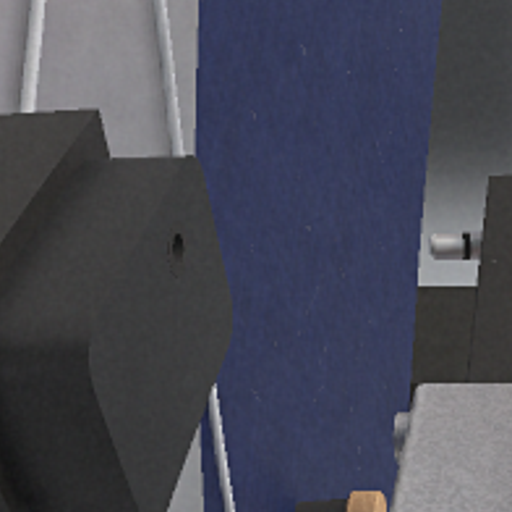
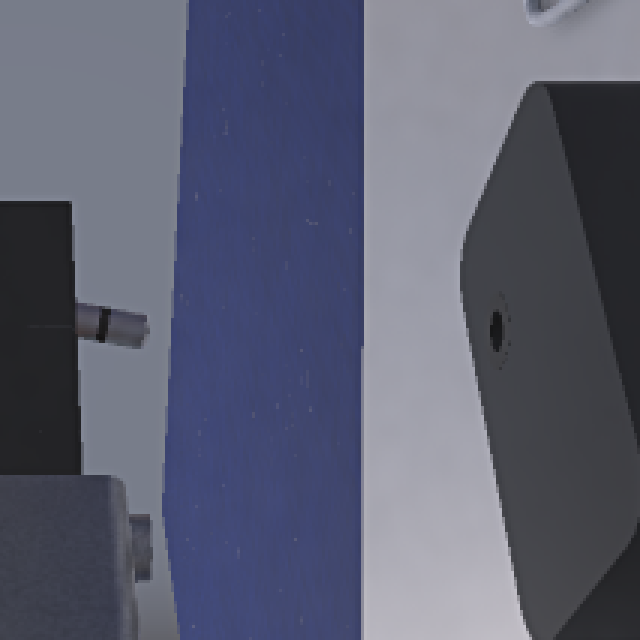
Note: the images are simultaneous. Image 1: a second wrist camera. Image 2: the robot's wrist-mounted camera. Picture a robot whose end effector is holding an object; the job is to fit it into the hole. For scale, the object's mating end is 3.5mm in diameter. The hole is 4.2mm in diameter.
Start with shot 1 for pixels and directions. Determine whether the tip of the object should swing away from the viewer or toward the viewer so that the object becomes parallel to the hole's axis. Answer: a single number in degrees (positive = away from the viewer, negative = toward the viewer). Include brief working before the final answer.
If it were straight, the object would be seen about 81° from end-on
It's seen about 92° from end-on
Its rear end leans 92 - 81 = 11° away from the viewer, so its tip points toward the viewer
Final answer: 11
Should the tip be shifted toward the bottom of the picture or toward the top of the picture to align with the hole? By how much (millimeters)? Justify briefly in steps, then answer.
Tip at (430, 246), hole at (177, 248)
Gap along the axis ≈ 35.2 mm
Pushed straight in, it lands at (177, 249)
Its miss has a component of 0.7 px toward the bottom of the picture
Scale that way ≈ 7.4 px/mm
Offset = 0.7 / 7.4 = 0.1 mm
Final answer: Up, 0.1 mm
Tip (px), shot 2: (148, 333)
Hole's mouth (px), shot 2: (497, 331)
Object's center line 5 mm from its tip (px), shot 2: (99, 324)
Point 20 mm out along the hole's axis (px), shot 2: (299, 331)
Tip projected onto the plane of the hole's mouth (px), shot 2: (497, 332)
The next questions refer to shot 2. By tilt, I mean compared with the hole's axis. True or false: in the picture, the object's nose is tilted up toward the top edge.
False
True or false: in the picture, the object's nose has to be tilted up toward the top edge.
True
